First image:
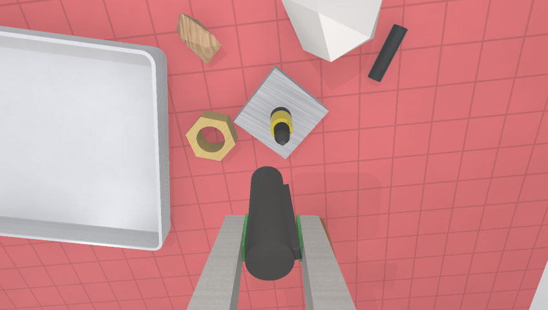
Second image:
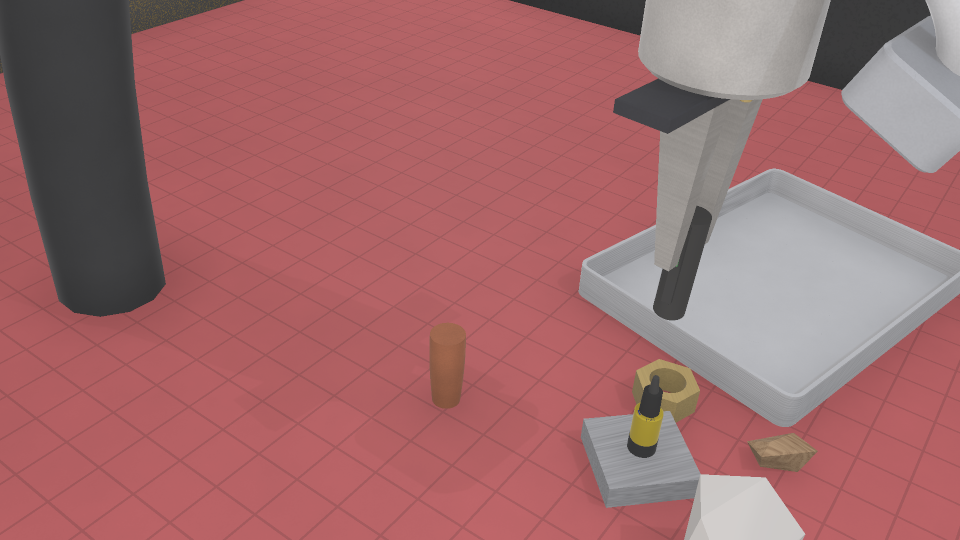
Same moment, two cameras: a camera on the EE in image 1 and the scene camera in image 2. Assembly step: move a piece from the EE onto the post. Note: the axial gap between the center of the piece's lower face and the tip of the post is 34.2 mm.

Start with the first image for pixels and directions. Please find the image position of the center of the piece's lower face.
x=266, y=180

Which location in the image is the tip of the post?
x=282, y=143

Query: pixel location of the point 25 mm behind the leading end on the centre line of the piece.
x=267, y=208

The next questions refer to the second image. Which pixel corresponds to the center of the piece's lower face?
x=668, y=310

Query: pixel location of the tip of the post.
x=656, y=377

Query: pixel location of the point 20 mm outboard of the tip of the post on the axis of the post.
x=663, y=345

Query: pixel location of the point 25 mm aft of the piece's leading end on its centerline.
x=679, y=269

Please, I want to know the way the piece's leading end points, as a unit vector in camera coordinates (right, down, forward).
[-0.06, 0.78, 0.63]

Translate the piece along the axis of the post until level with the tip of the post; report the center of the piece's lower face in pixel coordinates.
x=657, y=364

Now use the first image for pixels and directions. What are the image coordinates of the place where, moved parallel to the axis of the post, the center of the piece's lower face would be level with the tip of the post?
x=268, y=150

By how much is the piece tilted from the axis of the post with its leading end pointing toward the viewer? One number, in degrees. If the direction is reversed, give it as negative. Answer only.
-4

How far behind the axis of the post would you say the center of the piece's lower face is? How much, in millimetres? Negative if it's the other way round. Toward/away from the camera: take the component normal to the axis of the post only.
+4.7

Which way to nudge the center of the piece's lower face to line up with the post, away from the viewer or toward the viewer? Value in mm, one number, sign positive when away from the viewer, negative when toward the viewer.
-4.7
